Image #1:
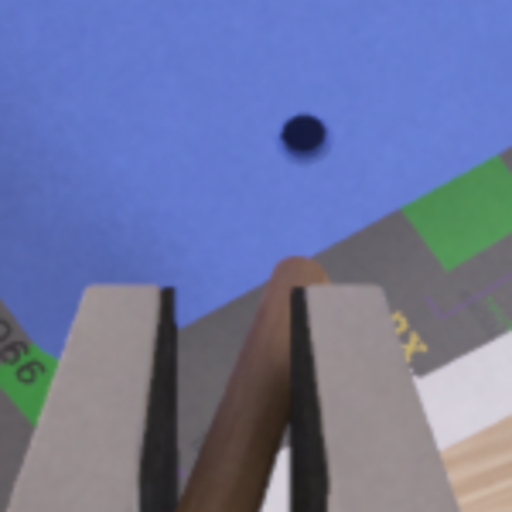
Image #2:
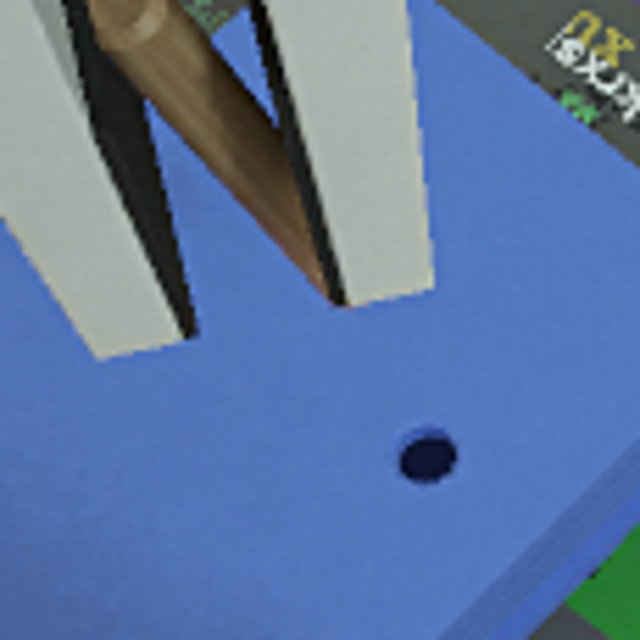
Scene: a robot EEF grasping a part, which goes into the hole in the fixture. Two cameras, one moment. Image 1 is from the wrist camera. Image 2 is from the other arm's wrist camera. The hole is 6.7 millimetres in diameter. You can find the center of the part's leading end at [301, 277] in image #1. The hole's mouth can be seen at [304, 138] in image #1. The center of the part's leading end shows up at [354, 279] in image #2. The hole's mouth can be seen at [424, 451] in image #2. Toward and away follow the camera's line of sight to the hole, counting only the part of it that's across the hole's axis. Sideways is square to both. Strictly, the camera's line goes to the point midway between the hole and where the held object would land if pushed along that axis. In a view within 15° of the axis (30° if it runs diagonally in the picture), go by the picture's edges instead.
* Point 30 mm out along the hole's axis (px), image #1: [308, 231]
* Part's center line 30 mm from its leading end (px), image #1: [236, 462]
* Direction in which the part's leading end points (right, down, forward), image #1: [0.24, -0.28, 0.93]
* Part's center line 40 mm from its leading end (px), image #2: [145, 31]
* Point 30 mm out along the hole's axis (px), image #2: [378, 314]
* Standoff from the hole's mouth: 38.9 mm
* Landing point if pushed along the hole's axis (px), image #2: [419, 463]
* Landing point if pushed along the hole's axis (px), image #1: [297, 146]
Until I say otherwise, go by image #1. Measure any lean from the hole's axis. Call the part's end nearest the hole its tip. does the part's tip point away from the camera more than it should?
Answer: no
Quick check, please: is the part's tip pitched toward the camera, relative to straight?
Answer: Yes
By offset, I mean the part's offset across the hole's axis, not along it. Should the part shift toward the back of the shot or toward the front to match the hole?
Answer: Toward the front
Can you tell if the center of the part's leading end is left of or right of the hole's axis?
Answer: Left
